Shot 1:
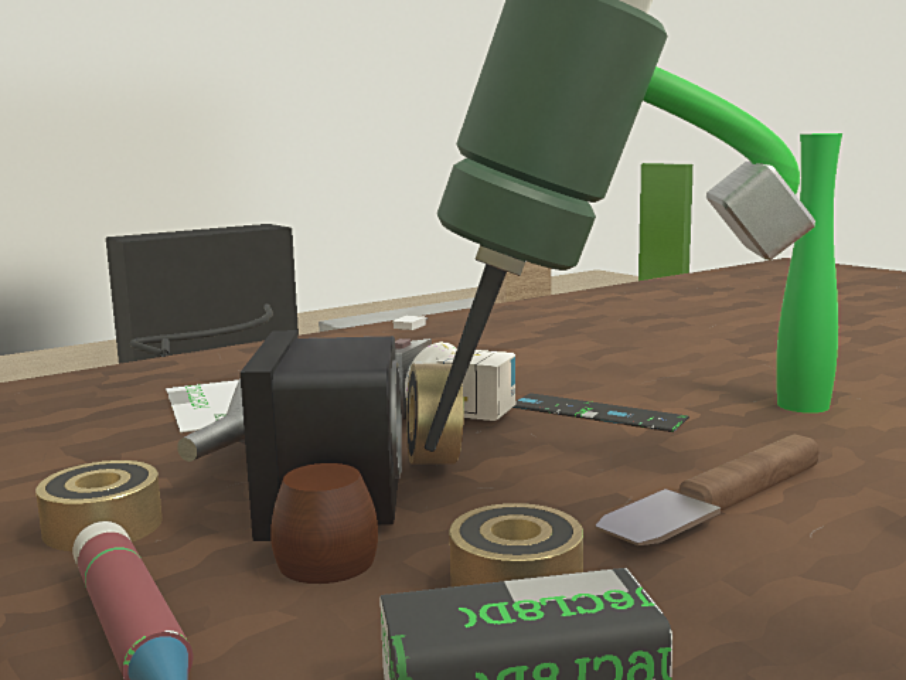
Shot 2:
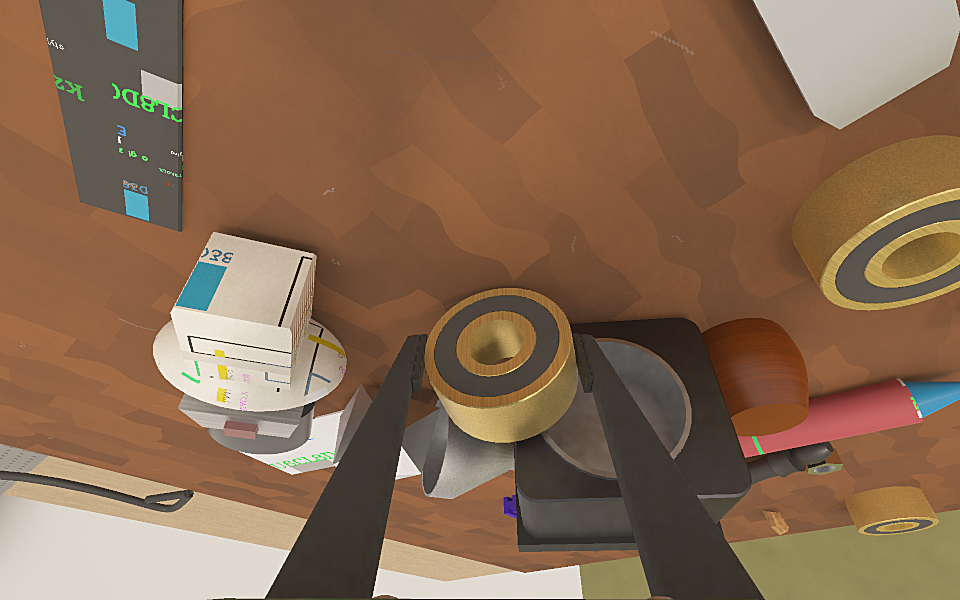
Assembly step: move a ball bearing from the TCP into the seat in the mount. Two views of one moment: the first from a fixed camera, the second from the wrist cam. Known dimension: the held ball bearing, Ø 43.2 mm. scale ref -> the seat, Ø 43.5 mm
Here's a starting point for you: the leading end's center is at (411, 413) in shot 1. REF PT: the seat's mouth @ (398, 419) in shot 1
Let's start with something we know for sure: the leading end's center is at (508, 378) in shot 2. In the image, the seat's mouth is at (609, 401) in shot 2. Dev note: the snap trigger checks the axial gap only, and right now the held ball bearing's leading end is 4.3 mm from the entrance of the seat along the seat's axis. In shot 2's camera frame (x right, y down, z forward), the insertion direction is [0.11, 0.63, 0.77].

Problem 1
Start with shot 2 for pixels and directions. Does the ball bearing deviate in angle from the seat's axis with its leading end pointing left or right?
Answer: right

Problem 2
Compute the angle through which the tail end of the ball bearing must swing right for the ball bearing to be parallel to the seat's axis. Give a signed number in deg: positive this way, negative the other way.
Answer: 8

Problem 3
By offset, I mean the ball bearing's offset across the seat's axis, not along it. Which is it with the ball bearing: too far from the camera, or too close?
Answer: Too far from the camera, 3.5 mm.

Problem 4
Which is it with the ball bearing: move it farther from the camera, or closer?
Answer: Move it closer to the camera, 3.5 mm.

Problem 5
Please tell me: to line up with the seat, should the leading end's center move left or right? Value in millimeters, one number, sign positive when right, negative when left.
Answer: 31.1

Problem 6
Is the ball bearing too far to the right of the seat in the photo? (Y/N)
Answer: N

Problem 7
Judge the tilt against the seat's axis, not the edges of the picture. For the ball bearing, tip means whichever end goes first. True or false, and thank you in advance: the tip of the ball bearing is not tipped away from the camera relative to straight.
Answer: True

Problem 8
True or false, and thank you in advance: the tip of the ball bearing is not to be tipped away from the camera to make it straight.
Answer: False

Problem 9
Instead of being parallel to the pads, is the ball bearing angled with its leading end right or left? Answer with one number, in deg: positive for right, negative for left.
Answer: 13
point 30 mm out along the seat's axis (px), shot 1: (474, 417)
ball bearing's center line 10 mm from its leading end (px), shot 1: (434, 413)
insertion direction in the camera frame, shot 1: [-1.00, 0.03, -0.02]
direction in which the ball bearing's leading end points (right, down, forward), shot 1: [-0.99, -0.03, -0.16]
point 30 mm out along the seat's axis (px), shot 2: (621, 346)
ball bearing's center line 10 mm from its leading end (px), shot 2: (501, 359)
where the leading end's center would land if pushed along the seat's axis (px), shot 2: (509, 385)
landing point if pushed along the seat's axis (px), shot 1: (401, 413)

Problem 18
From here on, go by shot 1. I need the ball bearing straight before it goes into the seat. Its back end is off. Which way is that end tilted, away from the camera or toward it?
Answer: Away from the camera.

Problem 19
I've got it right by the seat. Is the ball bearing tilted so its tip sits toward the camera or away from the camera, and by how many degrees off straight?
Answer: Tip toward the camera, 9°

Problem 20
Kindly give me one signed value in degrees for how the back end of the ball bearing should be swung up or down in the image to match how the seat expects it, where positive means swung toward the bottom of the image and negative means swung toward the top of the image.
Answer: -2°

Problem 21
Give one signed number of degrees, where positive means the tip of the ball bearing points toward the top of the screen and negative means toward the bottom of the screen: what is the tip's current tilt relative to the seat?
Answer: 2
